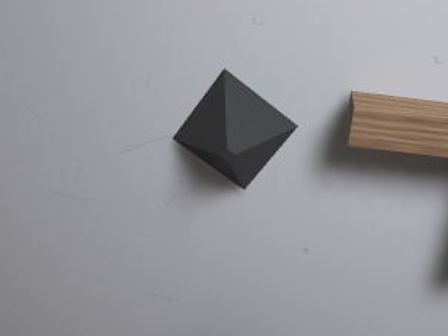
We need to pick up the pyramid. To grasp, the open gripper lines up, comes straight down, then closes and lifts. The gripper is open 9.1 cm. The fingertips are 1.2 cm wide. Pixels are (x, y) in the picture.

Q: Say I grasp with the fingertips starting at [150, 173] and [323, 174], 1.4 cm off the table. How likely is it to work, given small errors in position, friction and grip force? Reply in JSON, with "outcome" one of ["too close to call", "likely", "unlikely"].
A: {"outcome": "unlikely"}
